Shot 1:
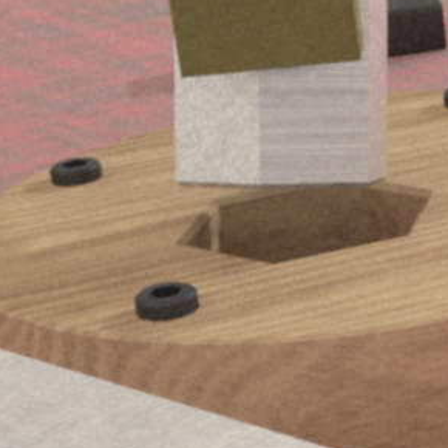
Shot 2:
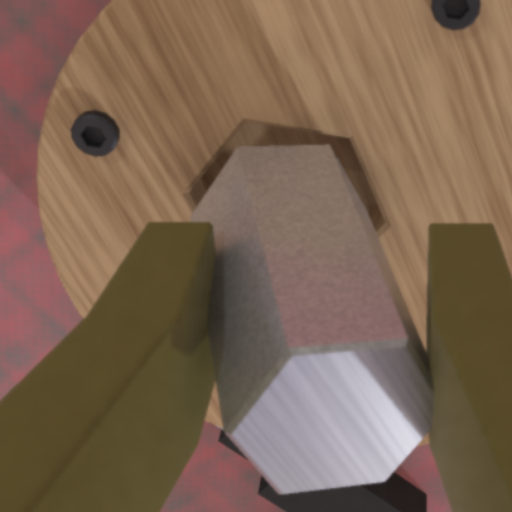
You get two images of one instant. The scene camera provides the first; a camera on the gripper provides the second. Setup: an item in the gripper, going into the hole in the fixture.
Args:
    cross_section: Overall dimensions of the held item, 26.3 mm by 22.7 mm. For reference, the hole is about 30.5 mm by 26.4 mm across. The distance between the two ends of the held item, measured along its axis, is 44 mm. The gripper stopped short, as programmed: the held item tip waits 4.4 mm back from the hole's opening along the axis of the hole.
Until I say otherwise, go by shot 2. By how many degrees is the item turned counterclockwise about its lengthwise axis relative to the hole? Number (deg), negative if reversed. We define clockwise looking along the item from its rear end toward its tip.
4
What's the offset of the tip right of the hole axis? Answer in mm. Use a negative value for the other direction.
-1.1
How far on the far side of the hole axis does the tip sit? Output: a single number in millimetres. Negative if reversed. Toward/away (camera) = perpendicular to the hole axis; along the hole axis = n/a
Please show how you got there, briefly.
Shot 2: tip at (279, 210), hole at (287, 209)
Shot 1: tip at (283, 184), hole at (307, 216)
Let g be the gap along the axis, d the offset away from shot 2's camera, and s the offset to the right in shot 2
s ≈ -1.1 mm
In shot 2 it looks 0.4 mm out along the axis: 0.49 g + 0.87 d + 0.01 s = 0.4
In shot 1 it looks 4.1 mm out along the axis: 0.95 g - 0.11 d + 0.29 s = 4.1
Solving: g = 4.4 mm, d = -2.0 mm
So: -2.0
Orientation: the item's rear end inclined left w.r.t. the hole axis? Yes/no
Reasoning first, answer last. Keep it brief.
Tip at (279, 210)
30 mm back along its center line: (317, 341)
If it were straight, that would be at (252, 328)
The difference has a component of 66.6 px right
At about 8.15 px/mm, that's 66.6 / 8.15 = 8.2 mm
Its rear end leans asin(8.2 / 30) = 16° that way, so its tip points left
So: No
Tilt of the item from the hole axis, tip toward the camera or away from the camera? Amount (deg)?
1 deg toward
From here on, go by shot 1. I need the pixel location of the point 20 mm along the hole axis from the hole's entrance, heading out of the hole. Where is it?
(286, 53)
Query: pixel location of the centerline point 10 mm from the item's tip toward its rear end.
(283, 99)
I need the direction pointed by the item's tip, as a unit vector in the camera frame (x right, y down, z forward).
[0.00, 1.00, 0.05]
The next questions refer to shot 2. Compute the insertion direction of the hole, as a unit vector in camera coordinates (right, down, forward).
[0.00, -0.52, 0.86]
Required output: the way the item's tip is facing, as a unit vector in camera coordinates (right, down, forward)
[-0.26, -0.58, 0.78]
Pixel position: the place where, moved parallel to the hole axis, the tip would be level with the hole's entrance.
(283, 196)
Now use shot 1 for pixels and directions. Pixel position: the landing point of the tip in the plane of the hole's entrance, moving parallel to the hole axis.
(288, 219)
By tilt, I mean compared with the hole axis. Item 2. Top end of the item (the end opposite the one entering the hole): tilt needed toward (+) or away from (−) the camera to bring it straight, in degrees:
14°
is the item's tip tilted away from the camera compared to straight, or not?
no
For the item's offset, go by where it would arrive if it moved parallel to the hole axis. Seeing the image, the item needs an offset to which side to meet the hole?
The right
